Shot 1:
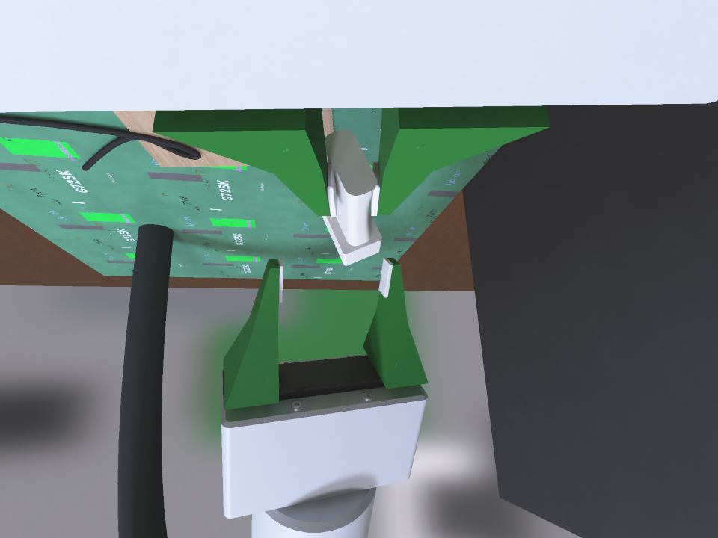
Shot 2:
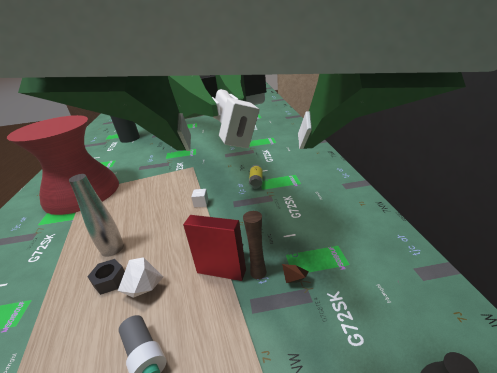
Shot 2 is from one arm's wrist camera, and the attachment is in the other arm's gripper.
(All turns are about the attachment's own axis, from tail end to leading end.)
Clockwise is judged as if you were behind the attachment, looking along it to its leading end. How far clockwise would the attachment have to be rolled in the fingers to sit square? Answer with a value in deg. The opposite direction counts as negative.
22.7
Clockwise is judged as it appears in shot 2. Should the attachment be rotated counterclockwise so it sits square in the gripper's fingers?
yes
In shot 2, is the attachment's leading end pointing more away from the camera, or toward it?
toward
